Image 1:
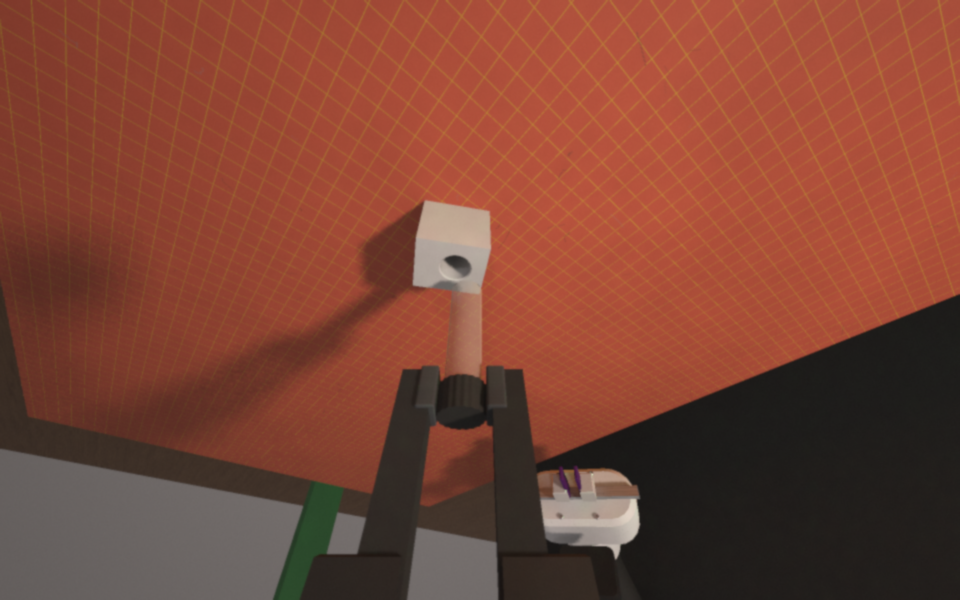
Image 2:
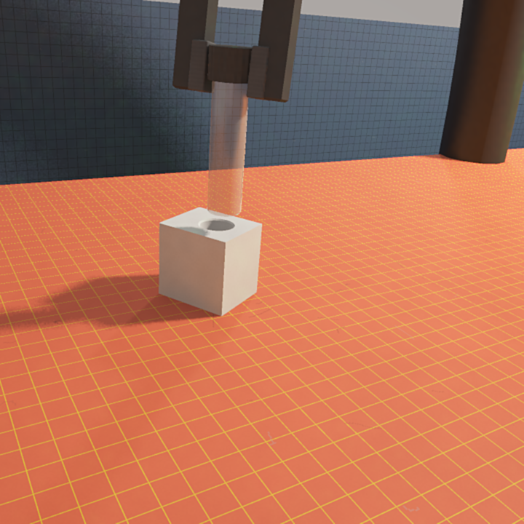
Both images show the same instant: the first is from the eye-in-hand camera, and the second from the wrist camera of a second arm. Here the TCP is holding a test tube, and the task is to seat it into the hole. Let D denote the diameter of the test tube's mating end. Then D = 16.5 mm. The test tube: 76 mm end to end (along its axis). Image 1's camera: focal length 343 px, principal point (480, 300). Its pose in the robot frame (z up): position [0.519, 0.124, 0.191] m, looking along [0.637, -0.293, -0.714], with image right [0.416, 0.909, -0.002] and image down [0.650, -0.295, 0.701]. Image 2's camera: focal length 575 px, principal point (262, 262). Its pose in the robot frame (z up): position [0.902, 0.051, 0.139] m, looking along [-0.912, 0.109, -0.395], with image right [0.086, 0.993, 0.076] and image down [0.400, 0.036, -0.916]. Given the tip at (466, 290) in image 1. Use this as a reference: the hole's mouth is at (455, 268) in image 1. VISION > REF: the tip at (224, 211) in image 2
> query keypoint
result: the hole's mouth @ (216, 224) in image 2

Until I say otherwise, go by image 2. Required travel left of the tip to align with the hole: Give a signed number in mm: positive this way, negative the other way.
3.3
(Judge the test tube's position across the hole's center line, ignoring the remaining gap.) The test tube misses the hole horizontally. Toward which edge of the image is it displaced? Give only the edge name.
right
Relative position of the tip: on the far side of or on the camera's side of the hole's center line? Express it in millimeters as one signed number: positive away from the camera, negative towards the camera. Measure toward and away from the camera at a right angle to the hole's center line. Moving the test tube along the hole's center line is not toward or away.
-9.4
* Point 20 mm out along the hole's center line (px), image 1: (453, 292)
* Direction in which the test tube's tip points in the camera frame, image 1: [0.00, -0.70, 0.71]
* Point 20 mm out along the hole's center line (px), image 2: (218, 186)
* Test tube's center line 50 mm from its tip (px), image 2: (229, 106)
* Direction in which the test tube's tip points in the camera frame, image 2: [-0.08, 0.92, 0.39]
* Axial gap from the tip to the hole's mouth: 10.2 mm
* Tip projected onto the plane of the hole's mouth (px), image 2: (222, 231)
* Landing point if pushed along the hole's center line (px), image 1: (467, 278)
